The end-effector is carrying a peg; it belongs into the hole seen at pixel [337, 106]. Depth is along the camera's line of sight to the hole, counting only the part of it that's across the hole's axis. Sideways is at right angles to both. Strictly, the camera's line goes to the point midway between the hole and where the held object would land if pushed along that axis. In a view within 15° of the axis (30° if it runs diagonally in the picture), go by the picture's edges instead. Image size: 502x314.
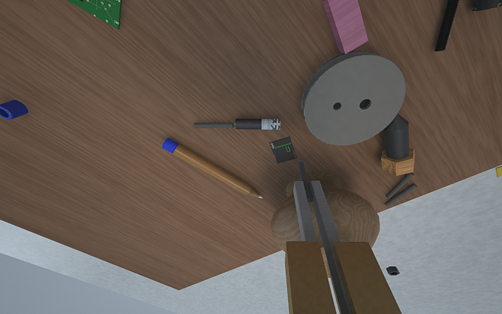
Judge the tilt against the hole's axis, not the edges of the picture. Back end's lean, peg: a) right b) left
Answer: a
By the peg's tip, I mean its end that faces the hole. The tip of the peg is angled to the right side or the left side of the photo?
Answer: It is angled to the left side.
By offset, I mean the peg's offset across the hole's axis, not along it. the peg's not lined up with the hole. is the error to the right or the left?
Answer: to the left
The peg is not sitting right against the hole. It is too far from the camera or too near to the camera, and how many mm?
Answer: Too far from the camera, by 26.7 mm.
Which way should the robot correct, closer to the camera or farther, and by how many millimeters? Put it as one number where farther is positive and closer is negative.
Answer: -26.7 mm
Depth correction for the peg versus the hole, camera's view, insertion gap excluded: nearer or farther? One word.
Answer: nearer
